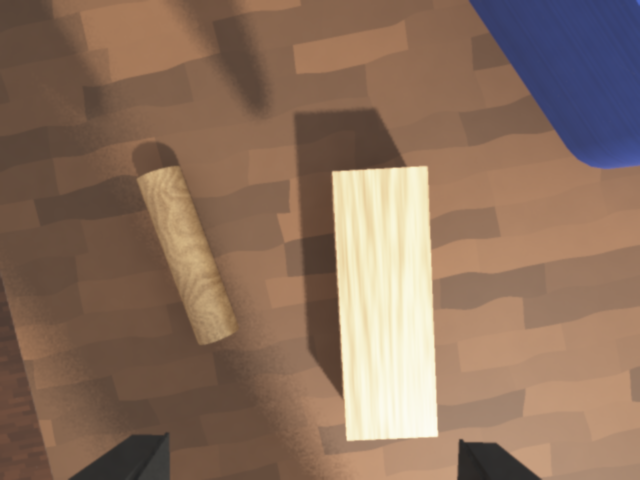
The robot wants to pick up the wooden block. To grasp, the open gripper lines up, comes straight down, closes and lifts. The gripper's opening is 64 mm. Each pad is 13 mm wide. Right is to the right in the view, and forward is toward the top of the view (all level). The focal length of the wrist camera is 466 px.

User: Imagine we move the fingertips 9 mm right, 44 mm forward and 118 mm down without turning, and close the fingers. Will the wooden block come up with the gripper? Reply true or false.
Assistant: false

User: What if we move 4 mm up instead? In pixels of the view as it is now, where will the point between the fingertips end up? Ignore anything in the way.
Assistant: (312, 472)

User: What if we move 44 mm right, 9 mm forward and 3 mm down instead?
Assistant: (507, 417)

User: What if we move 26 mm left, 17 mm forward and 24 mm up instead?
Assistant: (152, 445)
